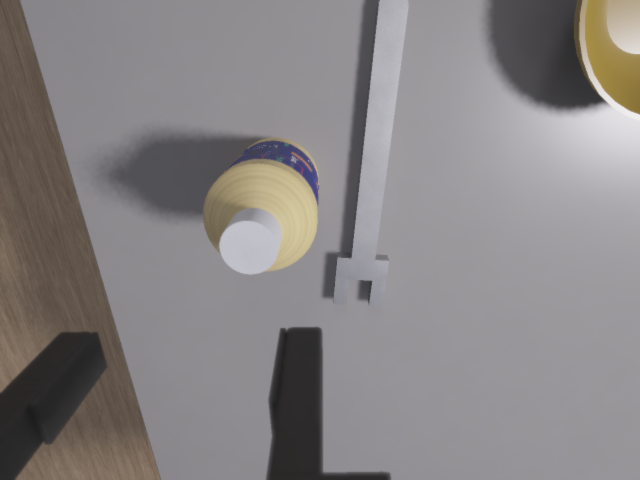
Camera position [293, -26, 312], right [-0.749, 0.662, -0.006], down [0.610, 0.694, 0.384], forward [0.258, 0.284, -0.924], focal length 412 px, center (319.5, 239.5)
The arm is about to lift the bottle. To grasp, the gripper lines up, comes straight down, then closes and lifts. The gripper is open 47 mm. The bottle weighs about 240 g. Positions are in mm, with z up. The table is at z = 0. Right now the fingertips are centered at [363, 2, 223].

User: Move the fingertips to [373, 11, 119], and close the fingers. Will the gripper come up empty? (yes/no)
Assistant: no
